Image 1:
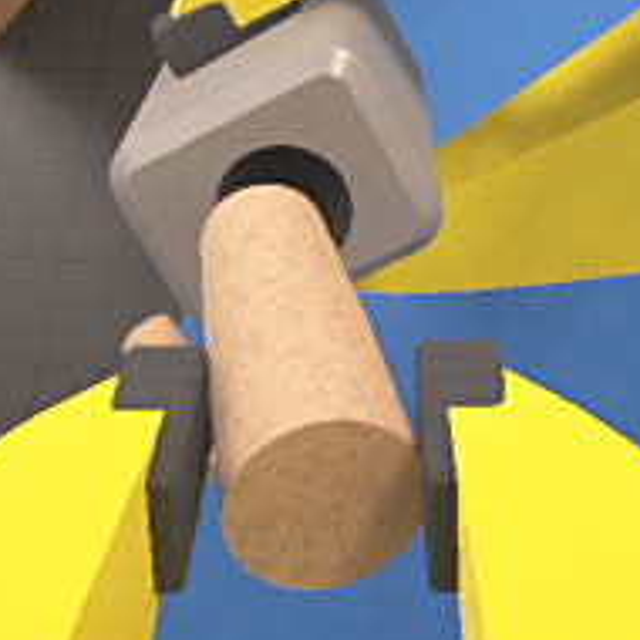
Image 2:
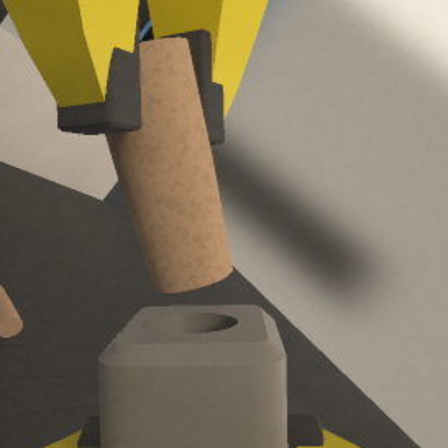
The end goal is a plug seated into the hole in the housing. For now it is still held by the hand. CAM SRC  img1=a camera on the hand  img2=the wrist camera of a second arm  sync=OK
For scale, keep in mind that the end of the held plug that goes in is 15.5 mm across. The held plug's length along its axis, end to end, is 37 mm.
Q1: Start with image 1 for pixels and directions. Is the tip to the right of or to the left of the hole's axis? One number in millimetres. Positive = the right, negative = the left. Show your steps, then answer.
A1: Tip at [263, 240], hole at [283, 211]
Gap along the axis ≈ 7.0 mm
Pushed straight in, it lands at [268, 211]
Its miss has a component of 14.7 px to the left
Scale that way ≈ 8.87 px/mm
Offset = 14.7 / 8.87 = 1.7 mm
Answer: -1.7
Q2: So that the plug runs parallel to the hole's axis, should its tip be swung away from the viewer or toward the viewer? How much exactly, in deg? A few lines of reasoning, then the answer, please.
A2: Tip at [263, 240]
30 mm back along its center line: [311, 441]
If it were straight, that would be at [232, 406]
The difference has a component of 27.8 px away from the viewer
At about 10.86 px/mm, that's 27.8 / 10.86 = 2.6 mm
Its back end leans asin(2.6 / 30) = 5° that way, so its tip points toward the viewer
Answer: away, 5°
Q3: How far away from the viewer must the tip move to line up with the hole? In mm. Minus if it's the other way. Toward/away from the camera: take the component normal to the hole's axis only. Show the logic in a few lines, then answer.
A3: Image 1: tip at [263, 240], hole at [283, 211]
Image 2: tip at [193, 278], hole at [189, 322]
Let g be the gap along the axis, d the offset away from image 1's camera, and s the offset to the right in image 1
s ≈ -1.7 mm
In image 1 it looks 3.3 mm out along the axis: 0.42 g + 0.91 d + 0.01 s = 3.3
In image 2 it looks 7.2 mm out along the axis: 0.98 g + 0.14 d - 0.16 s = 7.2
Solving: g = 7.0 mm, d = 0.4 mm
Answer: -0.4
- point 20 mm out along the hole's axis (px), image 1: [269, 300]
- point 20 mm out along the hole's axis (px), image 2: [186, 199]
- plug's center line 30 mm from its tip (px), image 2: [147, 98]
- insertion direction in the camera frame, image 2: [0.02, 1.00, 0.04]
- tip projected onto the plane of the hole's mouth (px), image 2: [194, 320]
